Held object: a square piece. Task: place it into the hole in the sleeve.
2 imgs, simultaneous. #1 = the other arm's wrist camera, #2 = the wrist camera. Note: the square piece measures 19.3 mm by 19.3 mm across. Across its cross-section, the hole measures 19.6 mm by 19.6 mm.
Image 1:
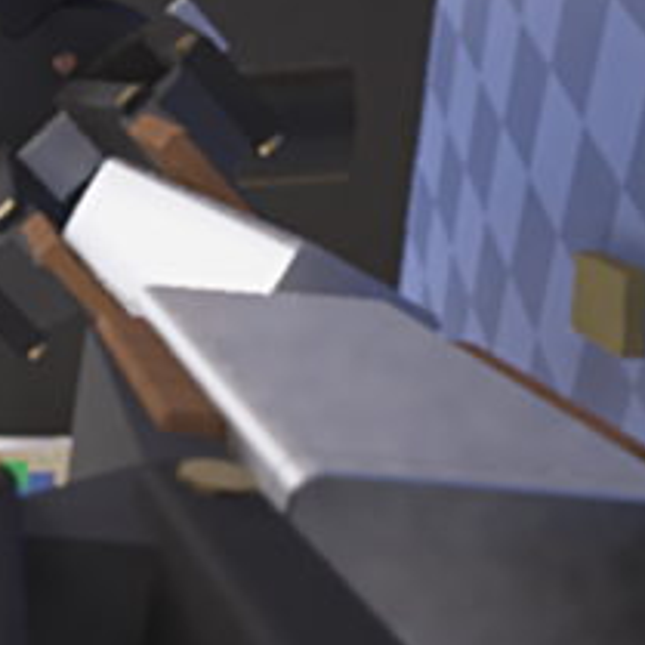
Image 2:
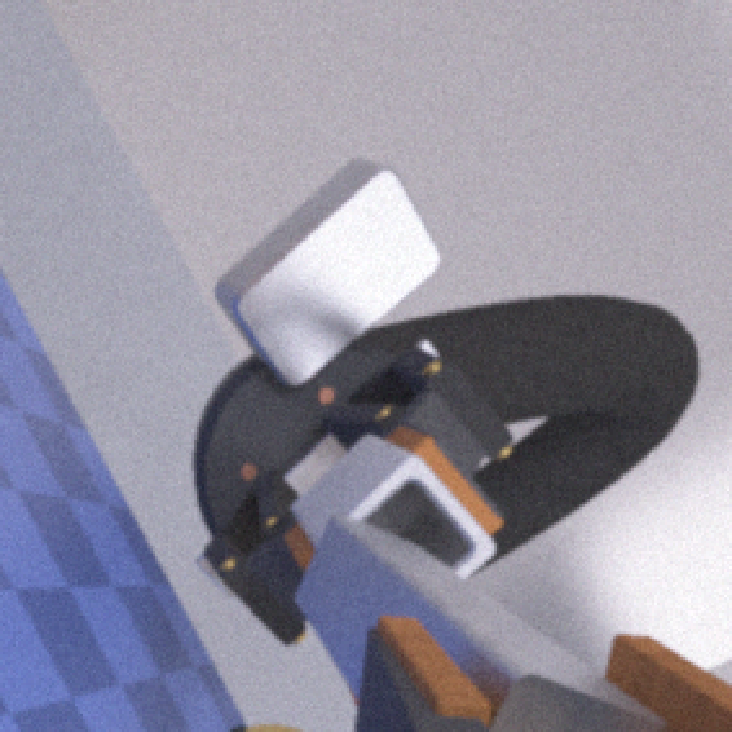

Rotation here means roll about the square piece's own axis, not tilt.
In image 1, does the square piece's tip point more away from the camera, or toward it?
toward

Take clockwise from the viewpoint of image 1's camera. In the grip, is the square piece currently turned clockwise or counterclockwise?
counterclockwise
